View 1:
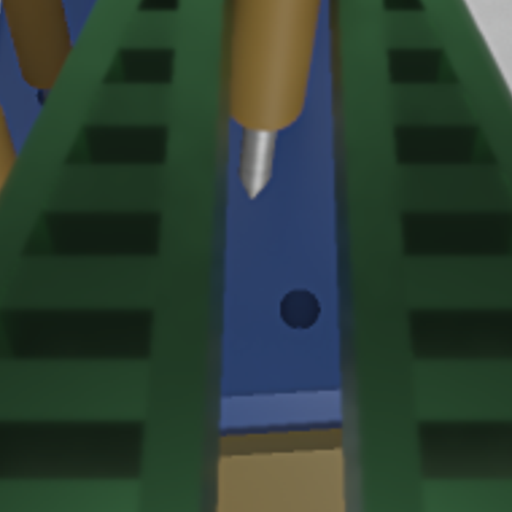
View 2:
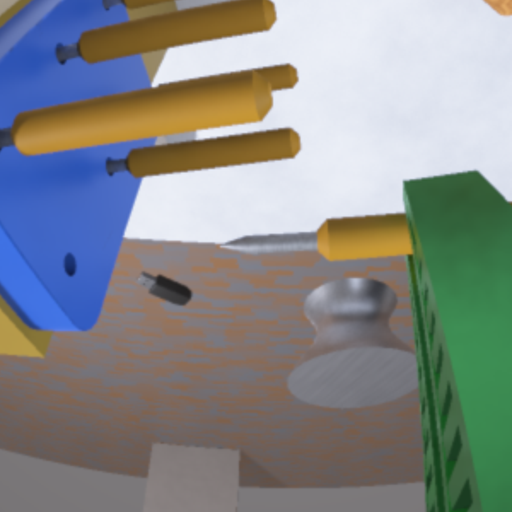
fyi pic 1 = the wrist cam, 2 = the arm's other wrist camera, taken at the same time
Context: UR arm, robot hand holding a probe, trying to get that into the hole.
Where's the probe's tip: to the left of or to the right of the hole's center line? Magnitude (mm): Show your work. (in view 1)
Tip at (251, 196), hole at (299, 309)
Gap along the axis ≈ 32.7 mm
Pushed straight in, it lands at (256, 333)
Its miss has a component of 43.3 px to the left
Scale that way ≈ 8.61 px/mm
Offset = 43.3 / 8.61 = 5.0 mm
Final answer: 5.0 mm left
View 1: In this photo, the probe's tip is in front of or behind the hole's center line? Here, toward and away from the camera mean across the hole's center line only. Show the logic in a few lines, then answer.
View 1: tip at (251, 196), hole at (299, 309)
View 2: tip at (220, 245), hole at (70, 264)
Let g be the gap along the axis, d the offset away from view 1's camera, and s the offset to the right in view 1
s ≈ -5.0 mm
In view 1 it looks 9.8 mm out along the axis: 0.39 g + 0.92 d + 0.04 s = 9.8
In view 2 it looks 24.8 mm out along the axis: 0.85 g + 0.37 d + 0.37 s = 24.8
Solving: g = 32.6 mm, d = -3.0 mm
Final answer: in front
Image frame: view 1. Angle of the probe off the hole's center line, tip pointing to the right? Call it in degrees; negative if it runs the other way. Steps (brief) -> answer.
Tip at (251, 196)
30 mm back along its center line: (273, 10)
If it were straight, that would be at (245, 11)
The difference has a component of 28.4 px to the right
At about 12.68 px/mm, that's 28.4 / 12.68 = 2.2 mm
Its rear end leans asin(2.2 / 30) = 4° that way, so its tip points to the left
Final answer: -4
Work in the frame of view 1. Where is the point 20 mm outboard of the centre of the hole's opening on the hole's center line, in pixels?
(302, 229)
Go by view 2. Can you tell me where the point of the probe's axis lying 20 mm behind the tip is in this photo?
(341, 238)
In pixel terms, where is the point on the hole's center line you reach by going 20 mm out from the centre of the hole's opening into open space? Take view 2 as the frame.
(162, 259)
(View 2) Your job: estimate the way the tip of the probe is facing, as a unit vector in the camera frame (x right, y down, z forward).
[-1.00, 0.07, 0.07]
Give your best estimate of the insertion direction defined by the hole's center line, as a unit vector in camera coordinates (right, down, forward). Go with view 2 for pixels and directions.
[-0.98, 0.13, 0.11]
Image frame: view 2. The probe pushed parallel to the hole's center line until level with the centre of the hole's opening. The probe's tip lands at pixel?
(54, 257)
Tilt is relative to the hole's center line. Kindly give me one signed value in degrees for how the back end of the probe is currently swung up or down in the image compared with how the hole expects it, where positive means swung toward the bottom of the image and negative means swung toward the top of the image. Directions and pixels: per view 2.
+3°
